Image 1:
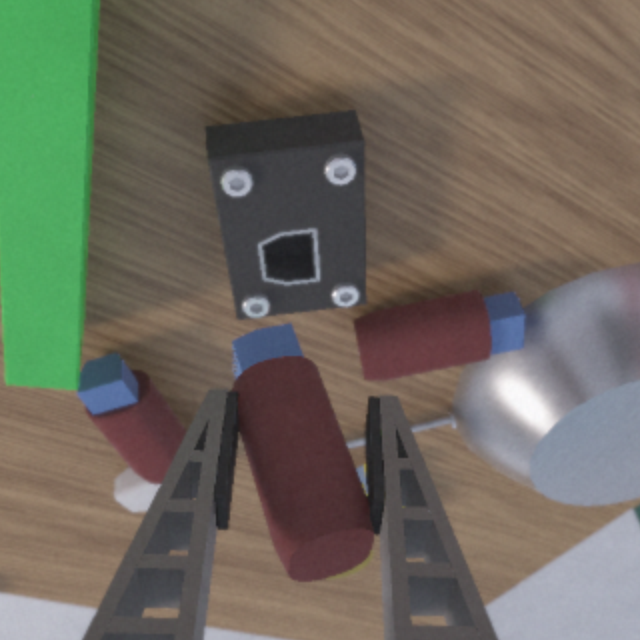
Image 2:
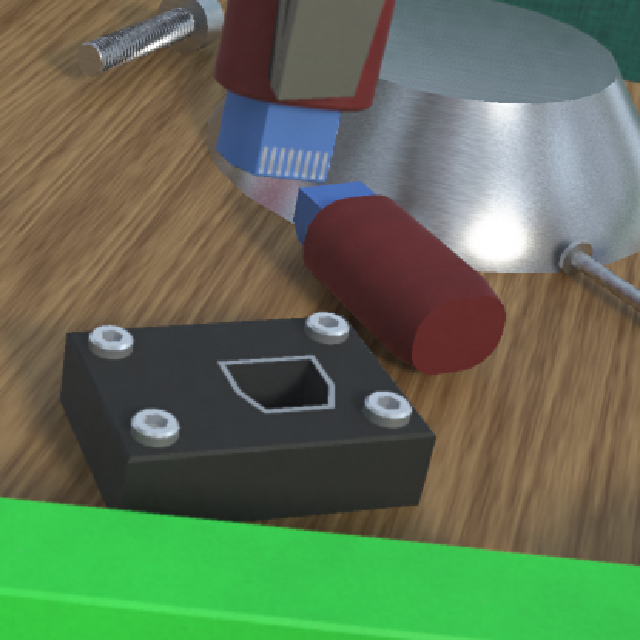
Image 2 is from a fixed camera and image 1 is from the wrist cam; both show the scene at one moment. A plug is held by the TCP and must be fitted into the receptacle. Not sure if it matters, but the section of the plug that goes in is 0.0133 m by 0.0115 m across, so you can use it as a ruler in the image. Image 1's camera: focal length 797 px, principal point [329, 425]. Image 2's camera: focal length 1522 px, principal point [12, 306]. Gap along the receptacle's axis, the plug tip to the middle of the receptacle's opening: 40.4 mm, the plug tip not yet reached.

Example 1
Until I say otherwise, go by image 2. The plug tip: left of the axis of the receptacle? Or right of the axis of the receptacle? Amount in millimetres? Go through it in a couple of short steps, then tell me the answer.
Tip at [276, 167], receptacle at [282, 384]
Gap along the axis ≈ 40.4 mm
Pushed straight in, it lands at [232, 422]
Its miss has a component of 42.6 px left
Scale that way ≈ 6.94 px/mm
Offset = 42.6 / 6.94 = 6.1 mm
Answer: Left, 6.1 mm
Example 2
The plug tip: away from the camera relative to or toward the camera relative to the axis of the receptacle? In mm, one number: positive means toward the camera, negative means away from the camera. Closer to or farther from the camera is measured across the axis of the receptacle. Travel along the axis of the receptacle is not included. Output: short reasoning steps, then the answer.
Image 2: tip at [276, 167], receptacle at [282, 384]
Image 1: tip at [261, 350], receptacle at [289, 258]
Let g be the gap along the axis, d the offset away from image 2's camera, and s the offset to the right in image 2
s ≈ -6.1 mm
In image 2 it looks 27.3 mm out along the axis: 0.84 g + 0.54 d + 0.01 s = 27.3
In image 1 it looks -8.1 mm across the axis (right is positive): 0.88 d - 0.48 s = -8.1
Solving: g = 40.6 mm, d = -12.5 mm
Answer: 12.5
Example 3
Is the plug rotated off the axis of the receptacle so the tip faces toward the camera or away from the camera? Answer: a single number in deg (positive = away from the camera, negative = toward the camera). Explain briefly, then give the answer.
Tip at [276, 167]
10 mm back along its center line: [291, 92]
If it were straight, that would be at [288, 96]
The difference has a component of 6.1 px away from the camera
At about 2.99 px/mm, that's 6.1 / 2.99 = 2.0 mm
Its rear end leans asin(2.0 / 10) = 12° that way, so its tip points toward the camera
Answer: -12
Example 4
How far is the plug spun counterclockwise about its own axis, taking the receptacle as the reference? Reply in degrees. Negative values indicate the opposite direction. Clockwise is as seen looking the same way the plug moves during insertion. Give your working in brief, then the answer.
Across its tip, its midline runs from [227, 162] to [324, 172]
Matched to the receptacle, that would run from [228, 164] to [322, 171]
So it's rolled about 6° clockwise
Answer: -6
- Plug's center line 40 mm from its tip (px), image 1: [321, 527]
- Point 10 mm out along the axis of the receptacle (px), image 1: [293, 286]
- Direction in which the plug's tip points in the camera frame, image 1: [-0.30, -0.80, 0.52]
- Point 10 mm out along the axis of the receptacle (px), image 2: [293, 327]
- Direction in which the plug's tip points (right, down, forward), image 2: [-0.14, 0.93, 0.34]
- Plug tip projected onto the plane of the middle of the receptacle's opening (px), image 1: [248, 224]
